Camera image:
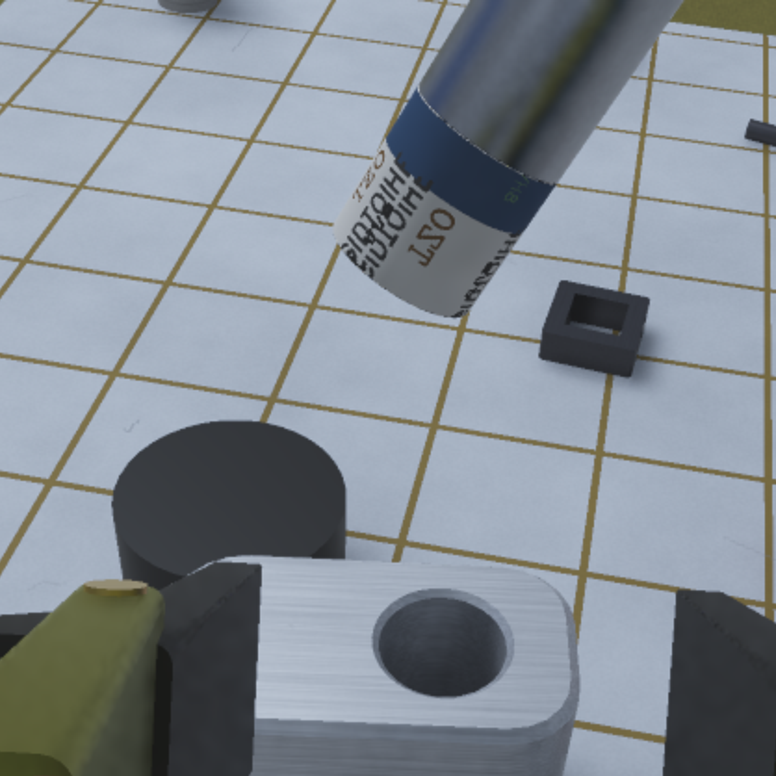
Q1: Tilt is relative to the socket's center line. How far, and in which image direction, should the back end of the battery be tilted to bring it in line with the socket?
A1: 28° to the left

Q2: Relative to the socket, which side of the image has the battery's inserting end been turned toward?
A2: Left

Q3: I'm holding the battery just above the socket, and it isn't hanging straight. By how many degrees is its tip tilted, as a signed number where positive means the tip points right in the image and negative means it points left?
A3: -28°

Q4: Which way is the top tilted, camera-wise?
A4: Away from the camera.

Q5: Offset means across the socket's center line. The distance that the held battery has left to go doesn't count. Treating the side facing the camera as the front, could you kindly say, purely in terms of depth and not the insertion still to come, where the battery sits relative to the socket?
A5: In front of it

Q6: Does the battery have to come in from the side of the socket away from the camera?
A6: No

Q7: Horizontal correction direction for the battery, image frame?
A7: right

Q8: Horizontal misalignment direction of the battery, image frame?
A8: left
